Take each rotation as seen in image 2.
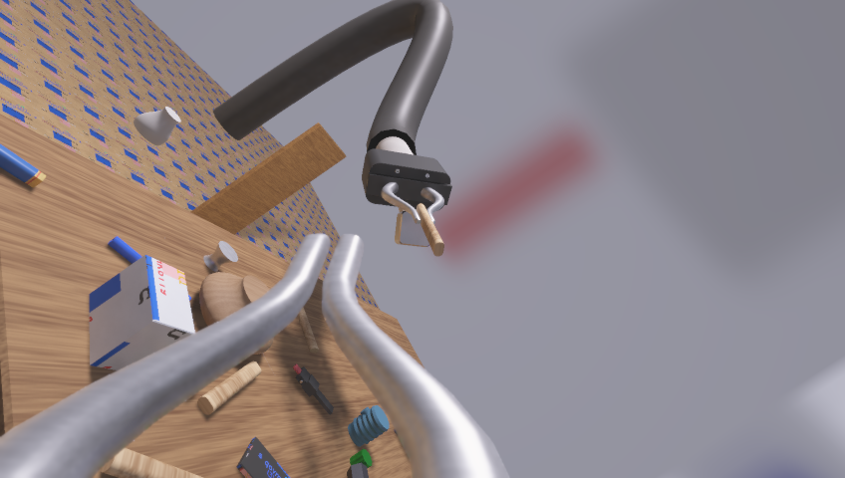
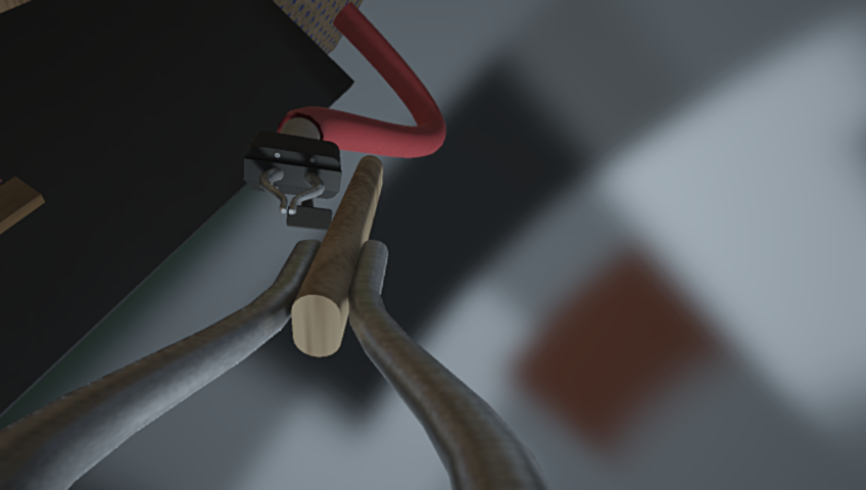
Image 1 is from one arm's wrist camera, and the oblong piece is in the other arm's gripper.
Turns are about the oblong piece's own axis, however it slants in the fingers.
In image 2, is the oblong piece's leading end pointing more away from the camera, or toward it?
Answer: away
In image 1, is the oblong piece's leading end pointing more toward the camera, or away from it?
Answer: toward
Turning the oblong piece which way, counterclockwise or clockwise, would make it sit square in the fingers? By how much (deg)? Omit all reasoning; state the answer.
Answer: counterclockwise, 5°
